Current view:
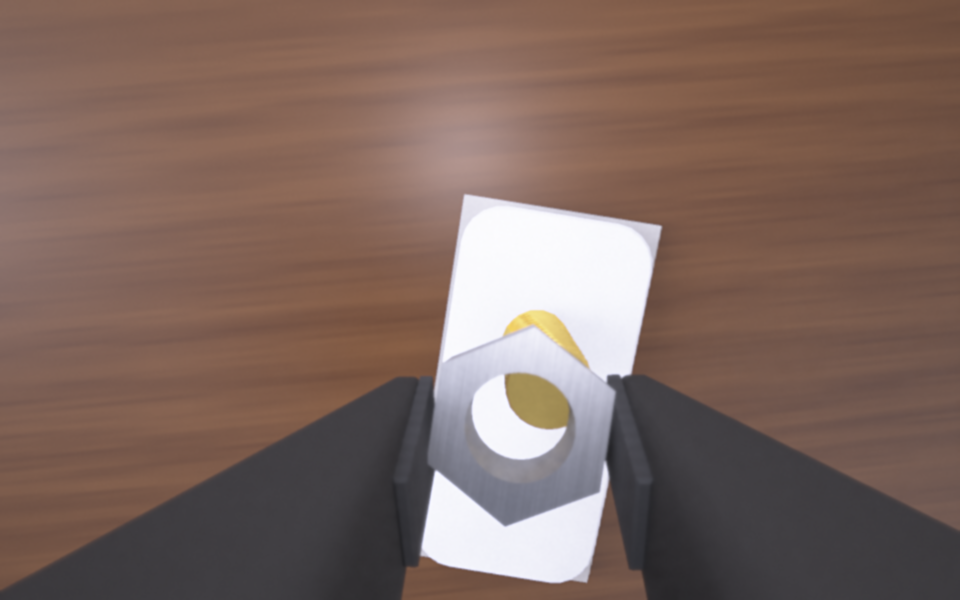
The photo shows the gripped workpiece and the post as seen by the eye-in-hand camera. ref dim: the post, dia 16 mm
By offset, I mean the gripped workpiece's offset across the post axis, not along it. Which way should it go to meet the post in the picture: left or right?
Right
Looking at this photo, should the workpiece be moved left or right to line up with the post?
It should be moved right.
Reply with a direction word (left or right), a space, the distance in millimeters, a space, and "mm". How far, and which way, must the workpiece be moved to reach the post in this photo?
right 5.7 mm
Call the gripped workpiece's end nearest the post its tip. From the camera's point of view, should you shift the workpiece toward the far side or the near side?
The near side
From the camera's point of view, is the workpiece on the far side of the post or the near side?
The far side
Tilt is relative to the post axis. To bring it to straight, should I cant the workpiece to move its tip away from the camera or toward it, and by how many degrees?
Tip toward the camera, 10°
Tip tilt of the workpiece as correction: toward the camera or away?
As correction, the tip should be tilted 10° toward the camera.
